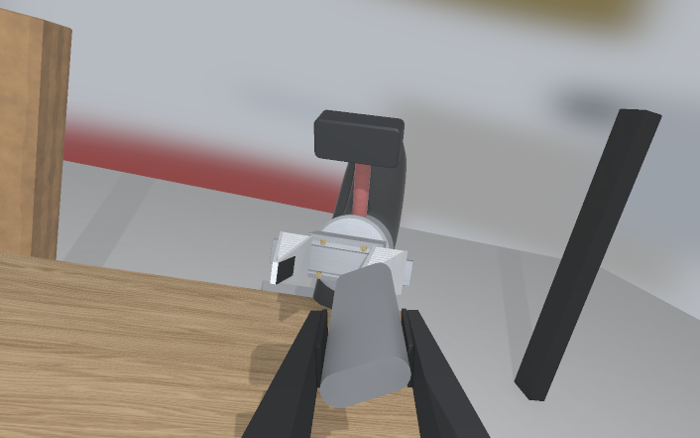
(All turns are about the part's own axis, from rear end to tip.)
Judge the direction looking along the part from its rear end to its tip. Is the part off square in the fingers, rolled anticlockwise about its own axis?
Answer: Yes

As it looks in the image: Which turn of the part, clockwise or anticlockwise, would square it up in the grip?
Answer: Clockwise

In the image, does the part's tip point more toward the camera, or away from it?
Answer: Away

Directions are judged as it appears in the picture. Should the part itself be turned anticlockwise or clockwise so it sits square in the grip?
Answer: Clockwise
